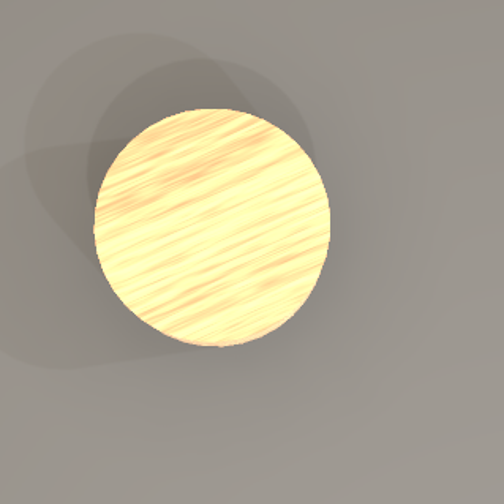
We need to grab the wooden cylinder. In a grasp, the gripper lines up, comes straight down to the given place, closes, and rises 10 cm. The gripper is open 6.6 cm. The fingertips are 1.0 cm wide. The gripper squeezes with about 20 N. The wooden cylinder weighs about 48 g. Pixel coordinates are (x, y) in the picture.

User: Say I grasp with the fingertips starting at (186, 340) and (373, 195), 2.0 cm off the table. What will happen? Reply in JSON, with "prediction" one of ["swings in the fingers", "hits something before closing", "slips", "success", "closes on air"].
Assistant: {"prediction": "hits something before closing"}
